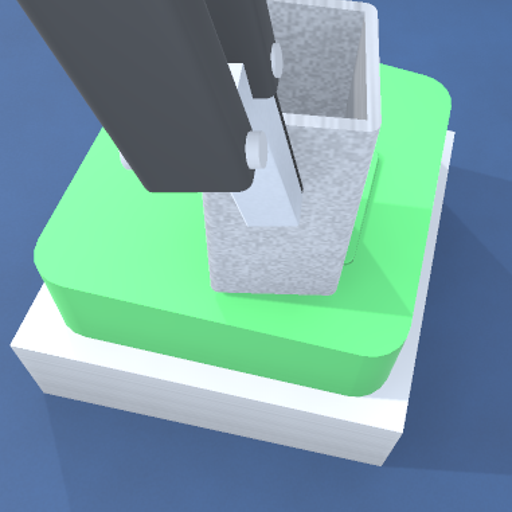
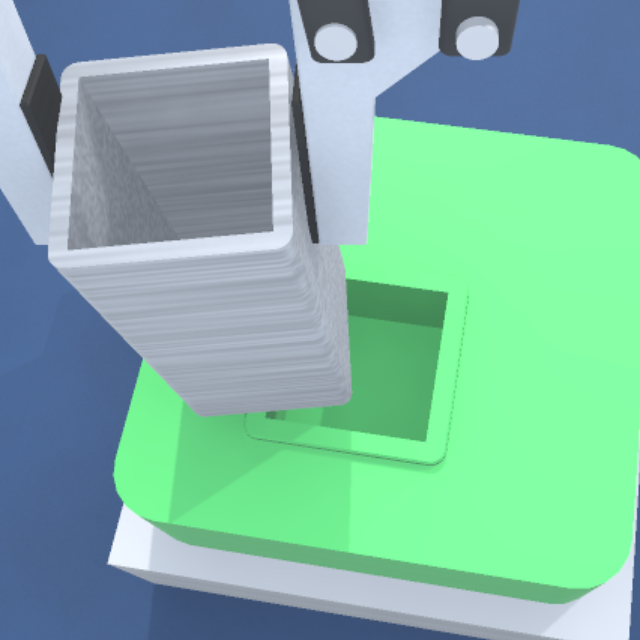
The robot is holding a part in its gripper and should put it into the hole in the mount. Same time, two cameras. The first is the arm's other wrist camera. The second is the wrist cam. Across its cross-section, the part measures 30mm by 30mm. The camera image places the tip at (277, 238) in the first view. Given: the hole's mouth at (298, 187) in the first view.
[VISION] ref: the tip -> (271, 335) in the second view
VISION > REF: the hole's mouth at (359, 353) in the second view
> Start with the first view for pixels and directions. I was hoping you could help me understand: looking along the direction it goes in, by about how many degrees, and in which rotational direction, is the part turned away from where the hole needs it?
13° counterclockwise

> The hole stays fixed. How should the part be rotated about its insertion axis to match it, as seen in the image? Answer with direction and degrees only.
clockwise 13 degrees

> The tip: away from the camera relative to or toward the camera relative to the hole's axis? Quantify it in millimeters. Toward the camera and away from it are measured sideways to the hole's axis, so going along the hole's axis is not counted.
Toward, 16.8 mm

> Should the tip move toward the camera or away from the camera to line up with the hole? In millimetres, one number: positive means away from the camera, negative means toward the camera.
16.8

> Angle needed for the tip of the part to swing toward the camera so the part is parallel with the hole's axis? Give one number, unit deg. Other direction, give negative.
2

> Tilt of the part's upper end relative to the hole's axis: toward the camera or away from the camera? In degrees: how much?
Toward, 2°

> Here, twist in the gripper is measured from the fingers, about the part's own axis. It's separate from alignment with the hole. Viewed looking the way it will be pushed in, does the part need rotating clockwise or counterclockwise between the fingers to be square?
clockwise

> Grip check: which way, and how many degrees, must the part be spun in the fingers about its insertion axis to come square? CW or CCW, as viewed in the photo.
CW 4°

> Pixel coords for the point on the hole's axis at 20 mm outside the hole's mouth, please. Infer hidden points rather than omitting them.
(303, 141)

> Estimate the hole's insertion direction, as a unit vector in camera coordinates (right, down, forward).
[-0.21, 0.56, 0.80]

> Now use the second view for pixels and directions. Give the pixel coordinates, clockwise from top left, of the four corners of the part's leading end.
(194, 271), (344, 258), (352, 404), (193, 417)

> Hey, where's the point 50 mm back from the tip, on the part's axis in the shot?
(206, 216)

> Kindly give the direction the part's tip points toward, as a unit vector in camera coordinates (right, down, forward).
[0.06, 0.37, 0.93]

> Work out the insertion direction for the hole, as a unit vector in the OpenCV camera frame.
[0.02, 0.38, 0.93]

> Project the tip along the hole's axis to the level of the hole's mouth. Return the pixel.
(271, 337)

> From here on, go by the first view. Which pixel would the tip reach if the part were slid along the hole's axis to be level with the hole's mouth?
(277, 240)

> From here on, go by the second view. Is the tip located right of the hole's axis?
No
